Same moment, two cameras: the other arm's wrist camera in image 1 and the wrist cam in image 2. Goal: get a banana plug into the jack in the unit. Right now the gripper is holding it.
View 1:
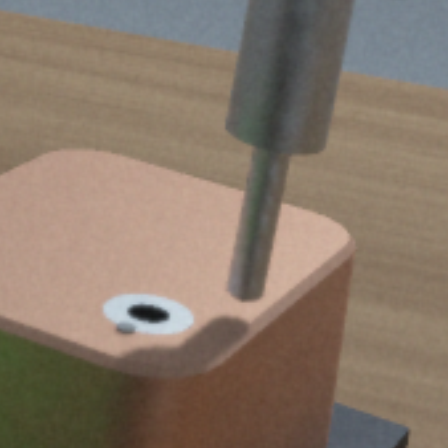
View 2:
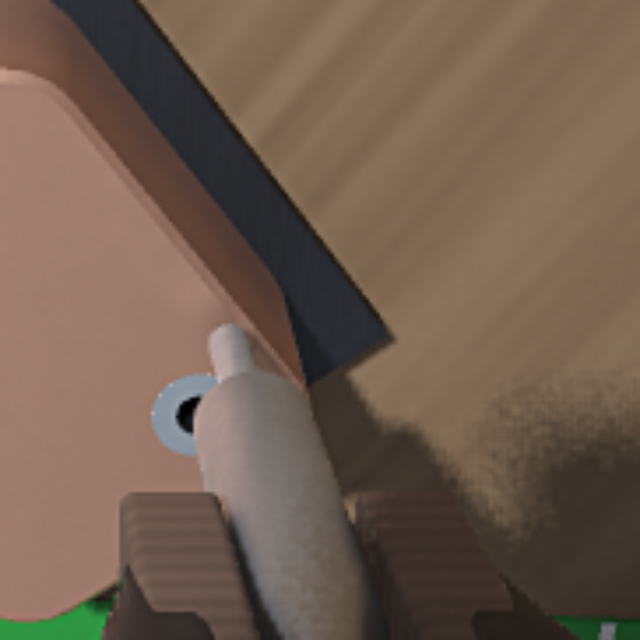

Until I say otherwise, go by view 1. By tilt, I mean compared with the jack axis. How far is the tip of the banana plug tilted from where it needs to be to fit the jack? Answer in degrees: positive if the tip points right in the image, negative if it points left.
-3°

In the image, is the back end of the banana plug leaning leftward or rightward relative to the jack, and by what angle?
Rightward, 3°

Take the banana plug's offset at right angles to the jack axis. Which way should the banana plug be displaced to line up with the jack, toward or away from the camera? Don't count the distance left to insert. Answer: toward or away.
toward

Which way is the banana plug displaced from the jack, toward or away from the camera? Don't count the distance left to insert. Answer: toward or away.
away

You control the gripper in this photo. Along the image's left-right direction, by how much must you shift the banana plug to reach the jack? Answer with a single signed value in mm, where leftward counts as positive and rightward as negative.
+10 mm
